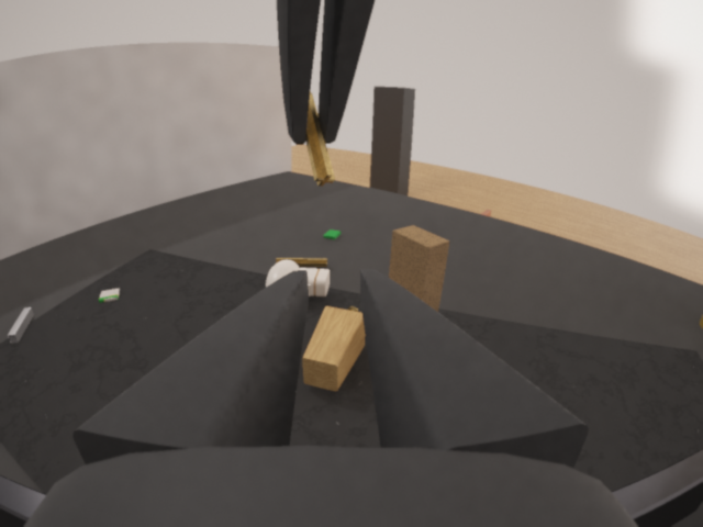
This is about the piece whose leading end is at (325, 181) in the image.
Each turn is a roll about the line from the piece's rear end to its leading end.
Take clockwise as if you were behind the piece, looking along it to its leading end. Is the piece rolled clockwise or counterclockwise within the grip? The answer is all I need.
counterclockwise
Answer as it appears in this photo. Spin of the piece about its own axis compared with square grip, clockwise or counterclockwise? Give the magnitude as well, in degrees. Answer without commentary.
clockwise, 17 deg
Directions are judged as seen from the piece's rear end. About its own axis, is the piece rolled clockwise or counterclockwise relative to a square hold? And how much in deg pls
counterclockwise, 17 deg
